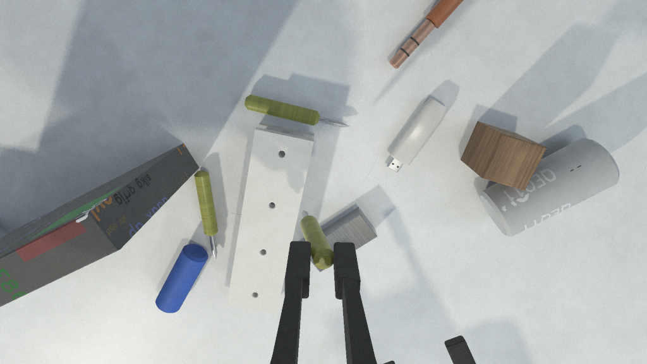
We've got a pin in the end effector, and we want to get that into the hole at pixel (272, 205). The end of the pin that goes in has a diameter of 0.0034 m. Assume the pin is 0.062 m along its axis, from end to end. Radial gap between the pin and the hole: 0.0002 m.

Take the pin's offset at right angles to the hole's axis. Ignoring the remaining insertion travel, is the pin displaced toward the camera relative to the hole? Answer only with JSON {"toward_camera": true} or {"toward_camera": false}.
{"toward_camera": true}
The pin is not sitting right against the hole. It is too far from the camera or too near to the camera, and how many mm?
Too near to the camera, by 8.0 mm.
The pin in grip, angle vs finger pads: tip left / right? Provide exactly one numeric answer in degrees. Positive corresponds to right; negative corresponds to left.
-10
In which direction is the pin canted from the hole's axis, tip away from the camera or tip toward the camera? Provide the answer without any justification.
away
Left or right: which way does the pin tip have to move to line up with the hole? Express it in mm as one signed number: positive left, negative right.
17.9
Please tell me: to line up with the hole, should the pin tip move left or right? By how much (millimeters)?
left, 17.9 mm
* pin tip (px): (303, 210)
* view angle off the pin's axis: 20°
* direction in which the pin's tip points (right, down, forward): [-0.19, -0.23, 0.95]
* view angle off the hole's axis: 25°
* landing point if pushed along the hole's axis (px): (304, 199)
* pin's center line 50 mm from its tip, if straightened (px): (298, 260)
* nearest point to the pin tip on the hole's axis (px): (268, 217)
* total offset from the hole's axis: 19.7 mm
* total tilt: 12°
